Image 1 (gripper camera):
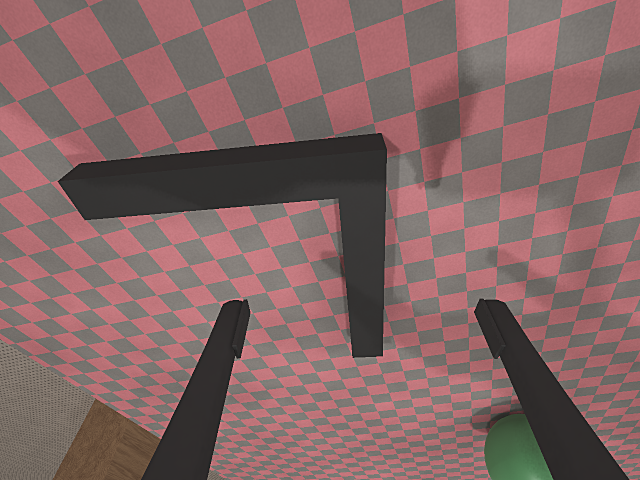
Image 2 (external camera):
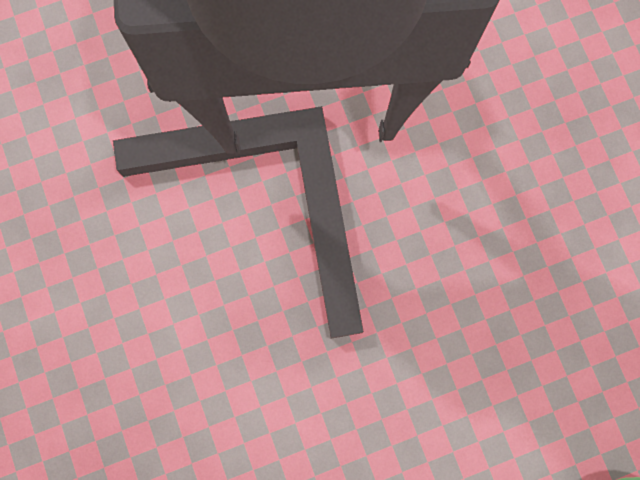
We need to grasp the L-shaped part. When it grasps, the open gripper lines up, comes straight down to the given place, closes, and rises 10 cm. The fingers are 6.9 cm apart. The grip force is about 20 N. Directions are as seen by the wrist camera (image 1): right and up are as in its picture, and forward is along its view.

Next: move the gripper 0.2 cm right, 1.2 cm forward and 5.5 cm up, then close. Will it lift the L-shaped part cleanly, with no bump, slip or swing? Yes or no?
No

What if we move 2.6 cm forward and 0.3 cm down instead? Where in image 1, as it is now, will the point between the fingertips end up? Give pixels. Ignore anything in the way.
(353, 298)

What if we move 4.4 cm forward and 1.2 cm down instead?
(348, 312)

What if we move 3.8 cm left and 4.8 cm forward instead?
(264, 284)

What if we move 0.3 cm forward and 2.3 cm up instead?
(360, 231)
